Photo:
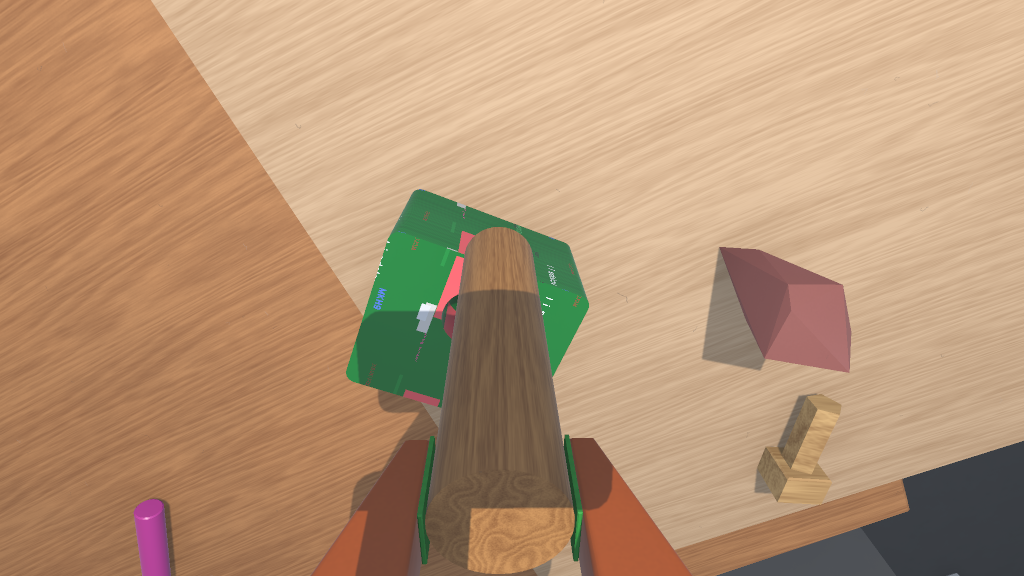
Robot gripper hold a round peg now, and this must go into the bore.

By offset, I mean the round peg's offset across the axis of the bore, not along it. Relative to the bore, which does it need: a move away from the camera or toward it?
away
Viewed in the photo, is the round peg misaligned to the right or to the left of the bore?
Right
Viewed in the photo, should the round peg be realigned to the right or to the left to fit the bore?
Left
